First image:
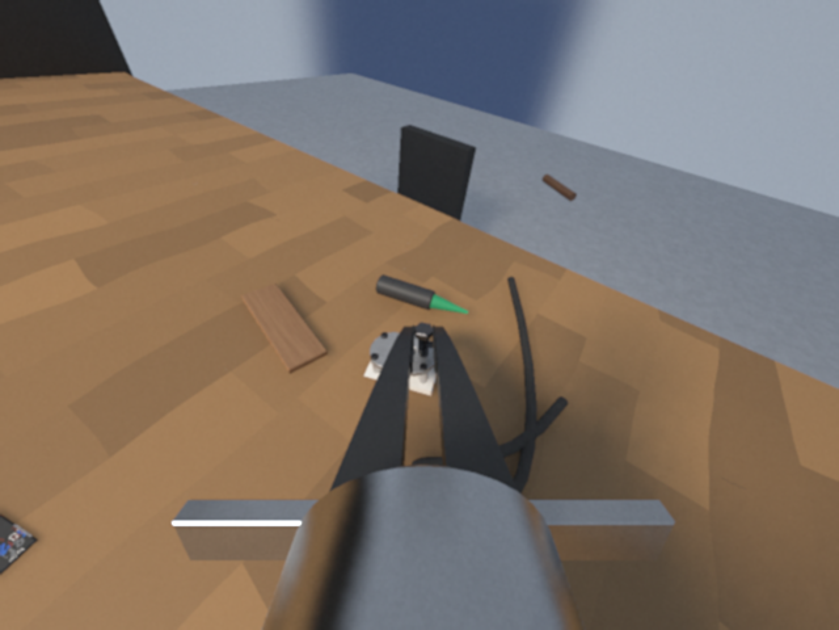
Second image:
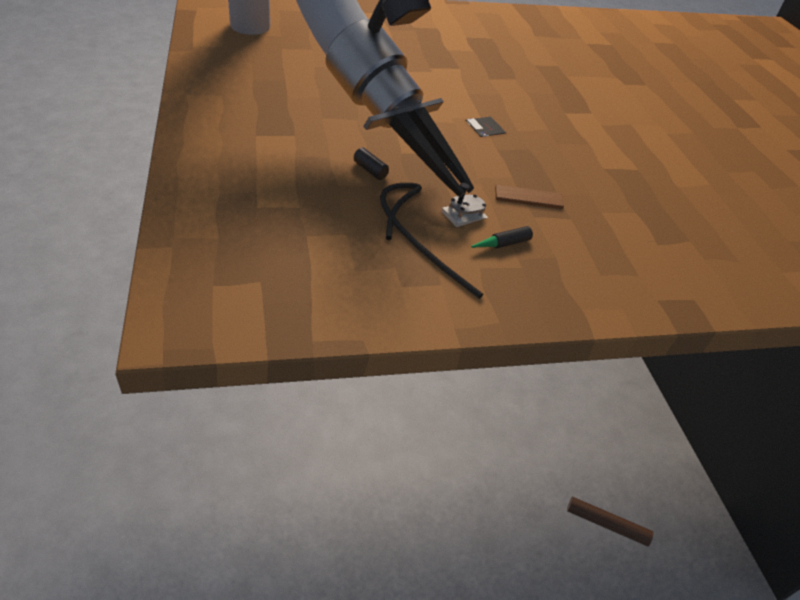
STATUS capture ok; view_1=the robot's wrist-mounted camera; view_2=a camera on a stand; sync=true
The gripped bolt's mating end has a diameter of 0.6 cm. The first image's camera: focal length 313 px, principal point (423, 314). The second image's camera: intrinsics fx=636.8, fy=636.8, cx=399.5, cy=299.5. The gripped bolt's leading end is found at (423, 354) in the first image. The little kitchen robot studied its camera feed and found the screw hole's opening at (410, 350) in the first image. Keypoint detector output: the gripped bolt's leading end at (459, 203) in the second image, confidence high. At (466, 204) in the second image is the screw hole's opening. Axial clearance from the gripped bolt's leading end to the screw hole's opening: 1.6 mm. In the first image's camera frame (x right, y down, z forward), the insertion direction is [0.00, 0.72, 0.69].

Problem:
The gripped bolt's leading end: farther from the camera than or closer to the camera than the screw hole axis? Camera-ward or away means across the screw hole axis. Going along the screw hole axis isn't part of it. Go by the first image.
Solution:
Closer
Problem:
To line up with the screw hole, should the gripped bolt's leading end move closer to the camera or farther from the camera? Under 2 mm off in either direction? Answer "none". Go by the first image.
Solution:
Farther
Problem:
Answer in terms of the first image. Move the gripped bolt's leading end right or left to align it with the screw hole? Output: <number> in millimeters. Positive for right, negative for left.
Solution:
-7
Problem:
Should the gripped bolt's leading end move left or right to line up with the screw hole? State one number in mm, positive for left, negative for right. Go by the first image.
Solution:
7
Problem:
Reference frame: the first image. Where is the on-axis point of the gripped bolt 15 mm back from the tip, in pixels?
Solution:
(423, 336)
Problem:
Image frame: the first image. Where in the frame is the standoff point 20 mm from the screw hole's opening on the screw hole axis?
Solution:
(409, 327)
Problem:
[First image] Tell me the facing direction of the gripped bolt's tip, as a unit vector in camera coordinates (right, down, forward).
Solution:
[0.00, 0.72, 0.69]
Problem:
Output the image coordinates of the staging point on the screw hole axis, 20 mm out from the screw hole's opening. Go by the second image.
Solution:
(471, 187)
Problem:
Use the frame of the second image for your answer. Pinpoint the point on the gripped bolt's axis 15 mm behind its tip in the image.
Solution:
(463, 190)
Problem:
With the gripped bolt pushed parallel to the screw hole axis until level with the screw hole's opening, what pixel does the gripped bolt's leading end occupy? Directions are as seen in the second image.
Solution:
(459, 204)
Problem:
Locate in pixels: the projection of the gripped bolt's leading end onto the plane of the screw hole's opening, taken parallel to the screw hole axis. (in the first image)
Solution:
(423, 355)
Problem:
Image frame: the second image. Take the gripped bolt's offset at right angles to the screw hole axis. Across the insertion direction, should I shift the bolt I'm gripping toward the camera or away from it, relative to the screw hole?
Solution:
I should shift it away from the camera.
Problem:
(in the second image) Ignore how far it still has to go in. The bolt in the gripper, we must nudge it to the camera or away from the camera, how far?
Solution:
Away from the camera, 5 mm.
